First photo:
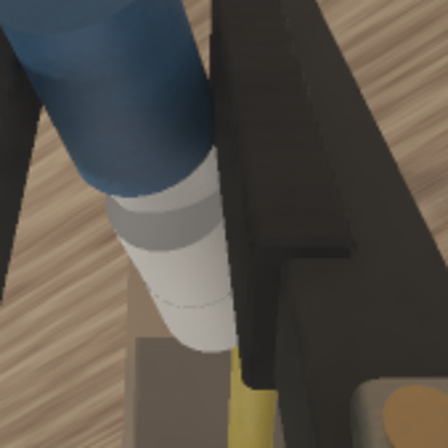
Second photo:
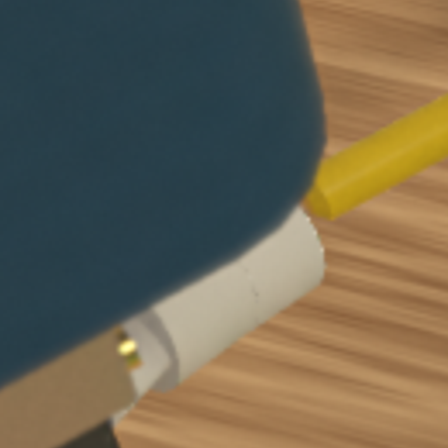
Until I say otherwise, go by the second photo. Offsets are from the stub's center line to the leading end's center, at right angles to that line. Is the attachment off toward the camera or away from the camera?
toward the camera

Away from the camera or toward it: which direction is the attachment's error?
Toward the camera.

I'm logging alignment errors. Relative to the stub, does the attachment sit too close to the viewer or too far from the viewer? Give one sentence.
It sits too close to the viewer.

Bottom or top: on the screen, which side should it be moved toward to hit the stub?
top

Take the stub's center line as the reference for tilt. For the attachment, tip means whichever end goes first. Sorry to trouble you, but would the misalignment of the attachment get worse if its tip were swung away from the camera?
Yes

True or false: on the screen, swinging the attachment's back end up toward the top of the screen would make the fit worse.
False
